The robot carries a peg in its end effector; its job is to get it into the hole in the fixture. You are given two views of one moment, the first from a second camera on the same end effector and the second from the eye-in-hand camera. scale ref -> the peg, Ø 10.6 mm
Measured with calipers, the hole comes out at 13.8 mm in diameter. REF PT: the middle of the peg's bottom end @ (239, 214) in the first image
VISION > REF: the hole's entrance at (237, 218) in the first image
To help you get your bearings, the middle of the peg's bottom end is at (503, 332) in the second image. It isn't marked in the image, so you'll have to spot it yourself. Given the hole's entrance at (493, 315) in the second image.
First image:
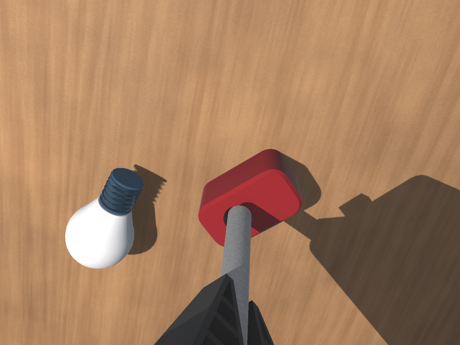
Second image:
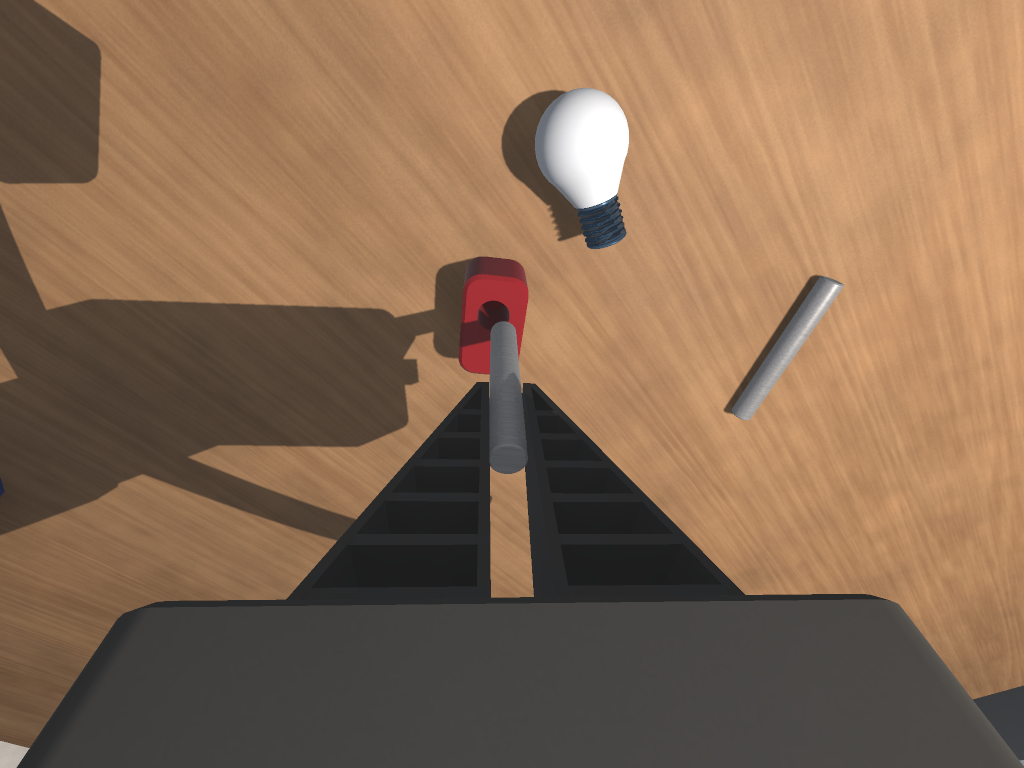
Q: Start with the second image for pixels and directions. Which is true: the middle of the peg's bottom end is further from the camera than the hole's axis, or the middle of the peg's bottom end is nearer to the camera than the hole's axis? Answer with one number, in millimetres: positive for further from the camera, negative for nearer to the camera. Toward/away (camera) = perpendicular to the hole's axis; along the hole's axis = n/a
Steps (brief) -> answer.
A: The second image: tip at (503, 332), hole at (493, 315)
The first image: tip at (239, 214), hole at (237, 218)
Let g be the gap along the axis, d the offset away from the second image's camera, and s the offset to the right in the second image
s ≈ 4.0 mm
In the second image it looks 6.9 mm out along the axis: 0.42 g + 0.91 d - 0.02 s = 6.9
In the first image it looks -1.8 mm out along the axis: 0.53 g - 0.58 d - 0.62 s = -1.8
Solving: g = 6.4 mm, d = 4.7 mm
Answer: 4.7

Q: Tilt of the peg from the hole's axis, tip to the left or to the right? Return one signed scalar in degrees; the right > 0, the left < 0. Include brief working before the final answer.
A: Tip at (503, 332)
50 mm back along its center line: (505, 397)
If it were straight, that would be at (506, 402)
The difference has a component of 0.9 px to the left
At about 3.09 px/mm, that's 0.9 / 3.09 = 0.3 mm
Its rear end leans asin(0.3 / 50) = 0° that way
Answer: 0

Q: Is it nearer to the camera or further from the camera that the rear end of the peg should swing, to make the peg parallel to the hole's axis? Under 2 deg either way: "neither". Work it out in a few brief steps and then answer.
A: If it were straight, the peg would be seen about 27° from end-on
It's seen about 24° from end-on
Its rear end leans 27 - 24 = 3° nearer to the camera, so its tip points further from the camera
Answer: Further

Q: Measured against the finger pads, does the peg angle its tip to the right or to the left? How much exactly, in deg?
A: Right, 1 deg

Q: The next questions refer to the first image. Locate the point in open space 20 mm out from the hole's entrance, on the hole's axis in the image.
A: (236, 243)

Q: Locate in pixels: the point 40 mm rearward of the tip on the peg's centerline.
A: (235, 273)

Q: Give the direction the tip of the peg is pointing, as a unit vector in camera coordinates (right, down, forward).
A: [0.06, -0.46, 0.88]

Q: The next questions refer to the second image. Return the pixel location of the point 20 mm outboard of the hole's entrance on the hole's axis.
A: (493, 337)

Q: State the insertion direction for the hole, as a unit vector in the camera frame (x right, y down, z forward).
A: [-0.04, -0.55, 0.84]

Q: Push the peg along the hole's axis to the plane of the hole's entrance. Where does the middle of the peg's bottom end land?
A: (503, 325)

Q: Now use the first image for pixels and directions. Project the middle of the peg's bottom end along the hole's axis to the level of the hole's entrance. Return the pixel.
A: (239, 207)

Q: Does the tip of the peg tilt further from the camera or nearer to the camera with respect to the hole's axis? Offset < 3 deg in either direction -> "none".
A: none
